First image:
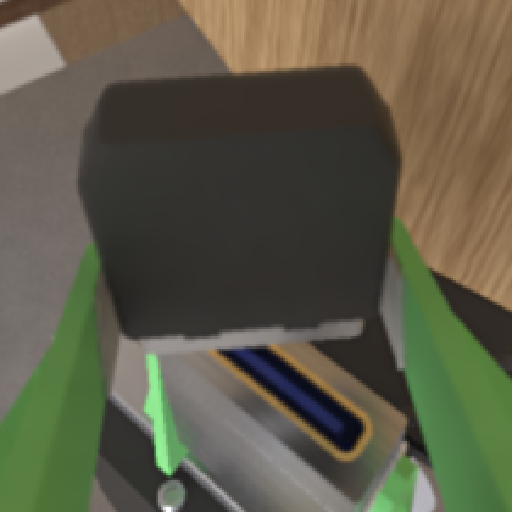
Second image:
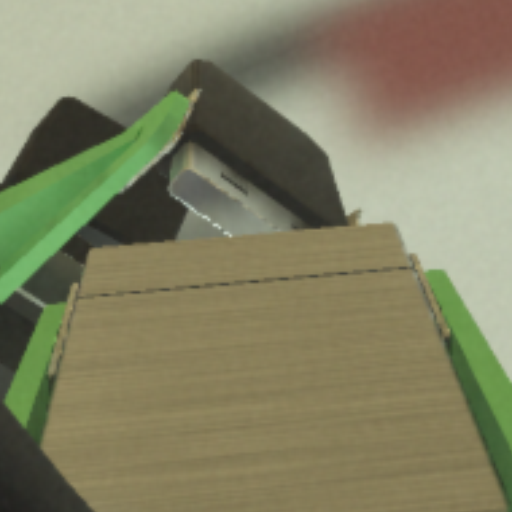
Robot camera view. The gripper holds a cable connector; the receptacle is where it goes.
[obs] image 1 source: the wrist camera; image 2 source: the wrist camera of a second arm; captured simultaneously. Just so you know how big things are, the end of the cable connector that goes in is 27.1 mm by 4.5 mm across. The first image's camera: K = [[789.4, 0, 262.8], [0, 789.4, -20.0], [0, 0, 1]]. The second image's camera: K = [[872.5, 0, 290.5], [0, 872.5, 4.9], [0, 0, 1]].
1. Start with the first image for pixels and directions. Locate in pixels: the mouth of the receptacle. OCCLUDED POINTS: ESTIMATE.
[272, 372]
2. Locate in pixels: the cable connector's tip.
[252, 328]
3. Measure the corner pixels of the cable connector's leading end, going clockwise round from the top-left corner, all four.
[142, 320], [358, 301], [364, 336], [141, 357]
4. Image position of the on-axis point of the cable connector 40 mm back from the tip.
[237, 121]
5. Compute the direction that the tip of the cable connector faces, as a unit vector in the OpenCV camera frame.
[0.02, 0.75, 0.66]
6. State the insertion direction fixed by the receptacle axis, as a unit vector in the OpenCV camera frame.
[0.02, 0.75, 0.66]
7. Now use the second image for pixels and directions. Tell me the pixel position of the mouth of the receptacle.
[247, 283]
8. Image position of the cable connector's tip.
[260, 237]
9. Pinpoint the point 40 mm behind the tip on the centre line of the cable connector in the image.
[248, 119]
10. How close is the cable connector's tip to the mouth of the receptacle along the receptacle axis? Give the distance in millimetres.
12 mm
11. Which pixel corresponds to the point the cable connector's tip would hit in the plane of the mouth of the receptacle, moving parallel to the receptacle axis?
[265, 290]
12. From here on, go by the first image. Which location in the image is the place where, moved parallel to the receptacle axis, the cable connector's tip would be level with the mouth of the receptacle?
[255, 370]
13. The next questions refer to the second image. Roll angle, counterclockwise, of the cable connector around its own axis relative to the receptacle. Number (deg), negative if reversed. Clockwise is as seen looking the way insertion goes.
+42.7
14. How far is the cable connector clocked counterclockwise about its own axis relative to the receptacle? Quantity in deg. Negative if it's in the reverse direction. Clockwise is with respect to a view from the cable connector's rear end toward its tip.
+42.7
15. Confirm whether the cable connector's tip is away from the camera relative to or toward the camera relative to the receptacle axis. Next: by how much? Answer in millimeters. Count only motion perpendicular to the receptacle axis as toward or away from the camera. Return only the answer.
Away, 1 mm
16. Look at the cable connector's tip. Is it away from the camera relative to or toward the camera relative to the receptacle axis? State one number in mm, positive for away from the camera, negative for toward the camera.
+1
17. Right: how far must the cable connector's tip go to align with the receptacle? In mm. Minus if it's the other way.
-2
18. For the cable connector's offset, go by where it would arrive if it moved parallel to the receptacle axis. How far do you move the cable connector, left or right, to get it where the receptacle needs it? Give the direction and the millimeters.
2 mm left
